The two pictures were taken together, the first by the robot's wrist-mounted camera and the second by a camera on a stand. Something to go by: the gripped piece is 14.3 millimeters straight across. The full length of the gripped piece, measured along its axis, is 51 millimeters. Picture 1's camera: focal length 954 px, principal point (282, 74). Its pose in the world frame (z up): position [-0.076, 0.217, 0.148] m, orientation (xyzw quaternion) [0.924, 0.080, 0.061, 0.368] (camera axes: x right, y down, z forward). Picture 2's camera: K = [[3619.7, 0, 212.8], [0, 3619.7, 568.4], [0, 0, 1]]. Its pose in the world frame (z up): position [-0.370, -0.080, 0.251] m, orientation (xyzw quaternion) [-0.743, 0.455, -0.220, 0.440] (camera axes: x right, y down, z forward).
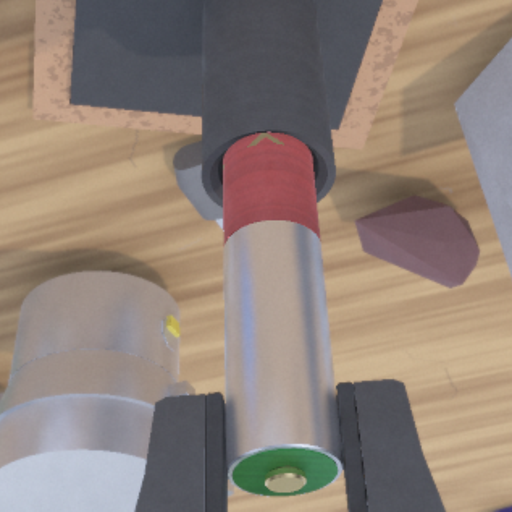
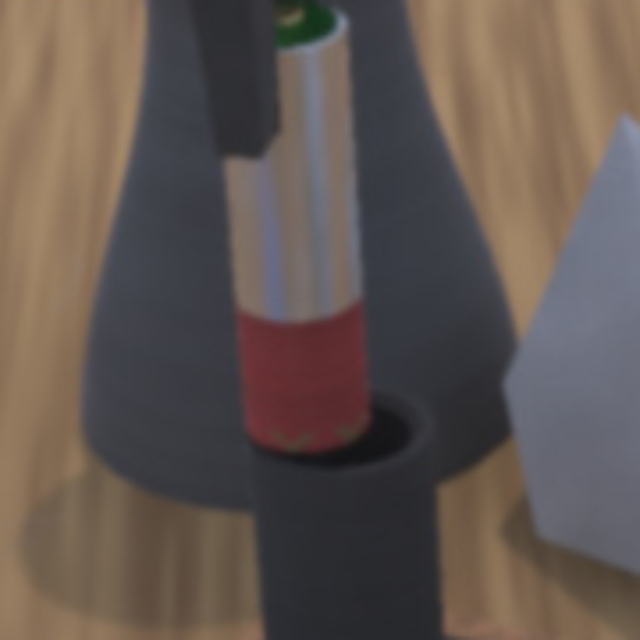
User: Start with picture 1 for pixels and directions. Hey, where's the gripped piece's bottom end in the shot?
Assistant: (267, 161)
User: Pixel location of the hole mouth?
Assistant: (269, 176)
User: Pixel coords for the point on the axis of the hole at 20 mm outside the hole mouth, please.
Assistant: (275, 281)
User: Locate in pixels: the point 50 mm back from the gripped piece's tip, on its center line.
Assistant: (285, 474)
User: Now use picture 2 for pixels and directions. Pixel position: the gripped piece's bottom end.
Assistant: (307, 424)
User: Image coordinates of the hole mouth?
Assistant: (340, 427)
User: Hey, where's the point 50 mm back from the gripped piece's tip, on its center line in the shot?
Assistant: (280, 23)
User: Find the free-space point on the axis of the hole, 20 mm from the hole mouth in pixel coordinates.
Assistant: (330, 273)
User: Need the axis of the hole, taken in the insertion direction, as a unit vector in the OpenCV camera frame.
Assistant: [0.07, 0.85, 0.52]
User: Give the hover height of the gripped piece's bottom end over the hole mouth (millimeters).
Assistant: 0.1 mm
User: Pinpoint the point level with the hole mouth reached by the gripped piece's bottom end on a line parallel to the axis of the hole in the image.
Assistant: (307, 425)
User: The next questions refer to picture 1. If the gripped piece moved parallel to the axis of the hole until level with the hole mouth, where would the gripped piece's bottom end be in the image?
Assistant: (267, 160)
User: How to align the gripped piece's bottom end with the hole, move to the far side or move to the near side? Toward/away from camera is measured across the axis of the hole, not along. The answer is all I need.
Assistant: far side
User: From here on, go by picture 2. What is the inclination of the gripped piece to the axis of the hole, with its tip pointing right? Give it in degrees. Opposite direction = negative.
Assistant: 0
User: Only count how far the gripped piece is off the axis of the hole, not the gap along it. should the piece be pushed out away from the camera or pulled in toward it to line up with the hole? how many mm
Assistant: pulled in toward the camera, 1.1 mm
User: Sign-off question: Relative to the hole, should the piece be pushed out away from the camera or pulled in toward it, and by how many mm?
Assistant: In toward the camera, 1.1 mm
